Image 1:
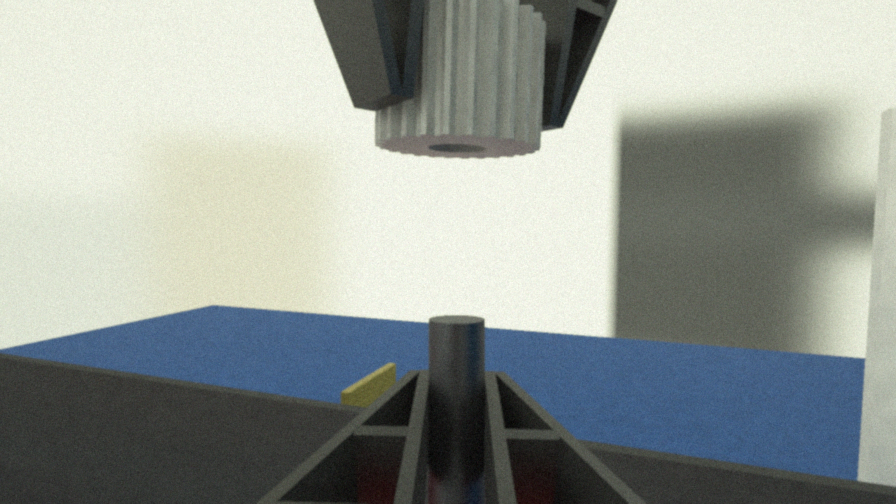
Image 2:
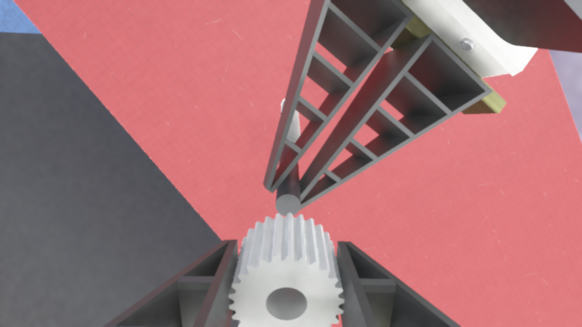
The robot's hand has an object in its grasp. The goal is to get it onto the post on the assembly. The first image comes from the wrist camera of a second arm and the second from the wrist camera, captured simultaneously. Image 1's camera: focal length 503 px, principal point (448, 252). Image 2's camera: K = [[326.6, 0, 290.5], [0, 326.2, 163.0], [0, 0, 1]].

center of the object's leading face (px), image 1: (457, 148)
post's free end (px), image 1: (456, 319)
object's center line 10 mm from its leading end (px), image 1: (459, 81)
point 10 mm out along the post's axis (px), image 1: (456, 253)
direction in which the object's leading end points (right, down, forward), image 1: [-0.03, 1.00, 0.06]
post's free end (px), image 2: (288, 205)
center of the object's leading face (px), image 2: (287, 254)
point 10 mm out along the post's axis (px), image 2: (287, 221)
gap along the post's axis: 26 mm
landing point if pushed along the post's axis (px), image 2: (288, 205)
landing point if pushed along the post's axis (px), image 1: (456, 319)
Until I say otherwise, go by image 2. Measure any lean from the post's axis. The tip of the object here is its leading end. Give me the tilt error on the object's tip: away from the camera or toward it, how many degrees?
Away from the camera, 3°
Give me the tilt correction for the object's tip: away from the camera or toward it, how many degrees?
Toward the camera, 3°
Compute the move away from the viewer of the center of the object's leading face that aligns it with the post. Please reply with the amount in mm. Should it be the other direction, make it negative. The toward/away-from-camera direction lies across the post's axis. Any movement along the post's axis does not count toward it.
0
